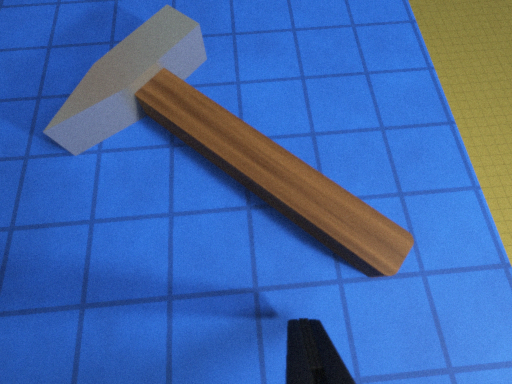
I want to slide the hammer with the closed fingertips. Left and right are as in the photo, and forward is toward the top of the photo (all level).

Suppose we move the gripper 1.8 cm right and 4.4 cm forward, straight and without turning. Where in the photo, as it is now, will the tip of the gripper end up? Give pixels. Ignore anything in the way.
[330, 241]

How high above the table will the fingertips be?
1.3 cm

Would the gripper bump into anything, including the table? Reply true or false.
true

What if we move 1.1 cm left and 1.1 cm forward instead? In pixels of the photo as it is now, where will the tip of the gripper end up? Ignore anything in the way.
[281, 302]

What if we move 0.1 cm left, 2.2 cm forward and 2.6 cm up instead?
[307, 279]
